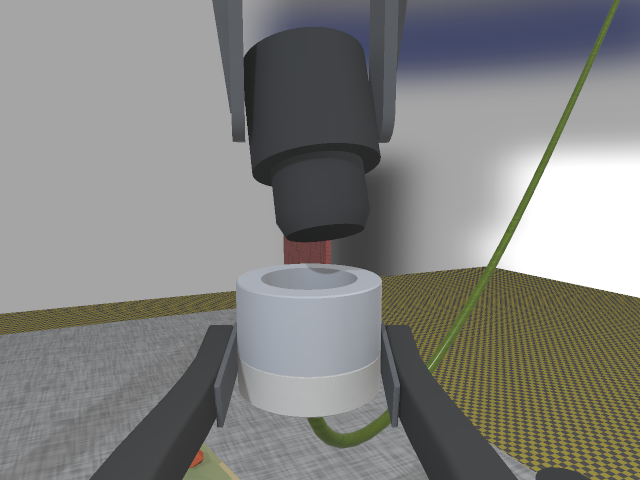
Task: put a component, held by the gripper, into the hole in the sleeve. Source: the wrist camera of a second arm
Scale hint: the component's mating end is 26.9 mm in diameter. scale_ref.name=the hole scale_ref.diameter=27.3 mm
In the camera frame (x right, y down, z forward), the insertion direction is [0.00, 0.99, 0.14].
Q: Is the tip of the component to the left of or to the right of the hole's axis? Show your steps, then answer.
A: Tip at [325, 233], hole at [309, 277]
Gap along the axis ≈ 12.4 mm
Pushed straight in, it lands at [325, 276]
Its miss has a component of 16.1 px to the right
Scale that way ≈ 3.51 px/mm
Offset = 16.1 / 3.51 = 4.6 mm
Answer: Right
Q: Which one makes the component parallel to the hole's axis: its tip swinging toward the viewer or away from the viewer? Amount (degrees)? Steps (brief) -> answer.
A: If it were straight, the component would be seen about 82° from end-on
It's seen about 101° from end-on
Its rear end leans 101 - 82 = 19° away from the viewer, so its tip points toward the viewer
Answer: Away, 19°
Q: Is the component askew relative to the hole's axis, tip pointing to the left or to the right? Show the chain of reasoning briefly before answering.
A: Tip at [325, 233]
50 mm back along its center line: [304, 73]
If it were straight, that would be at [325, 49]
The difference has a component of 21.7 px to the left
At about 3.5 px/mm, that's 21.7 / 3.5 = 6.2 mm
Its rear end leans asin(6.2 / 50) = 7° that way, so its tip points to the right
Answer: Right
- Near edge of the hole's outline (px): [308, 289]
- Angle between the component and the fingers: 21°
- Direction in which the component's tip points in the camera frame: [0.12, 0.97, -0.20]
